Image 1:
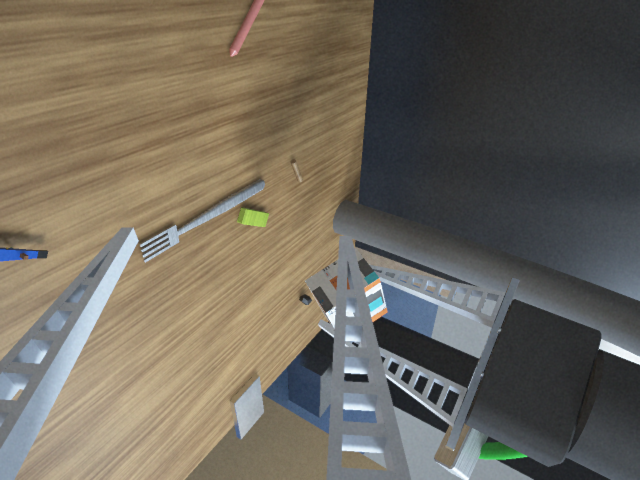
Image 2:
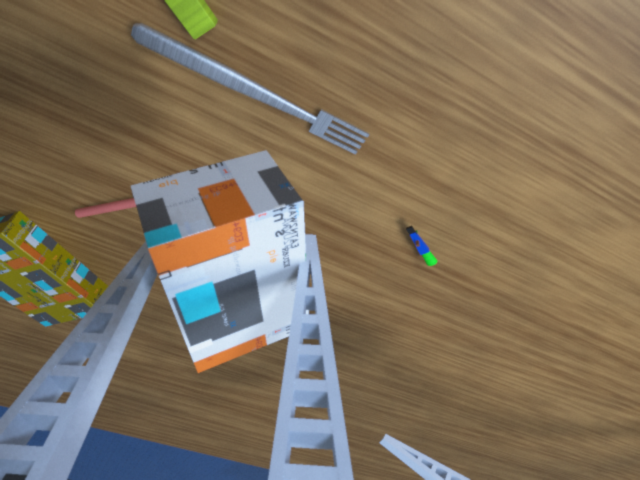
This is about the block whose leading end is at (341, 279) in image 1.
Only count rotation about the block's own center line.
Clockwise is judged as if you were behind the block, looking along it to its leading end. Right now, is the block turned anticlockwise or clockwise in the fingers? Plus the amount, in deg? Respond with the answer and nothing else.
Anticlockwise, 29.6 degrees
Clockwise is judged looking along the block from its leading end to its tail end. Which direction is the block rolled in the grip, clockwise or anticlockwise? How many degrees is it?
Clockwise, 29.6 degrees
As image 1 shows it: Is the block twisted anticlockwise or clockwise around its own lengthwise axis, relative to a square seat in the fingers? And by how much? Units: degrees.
Clockwise, 29.6 degrees
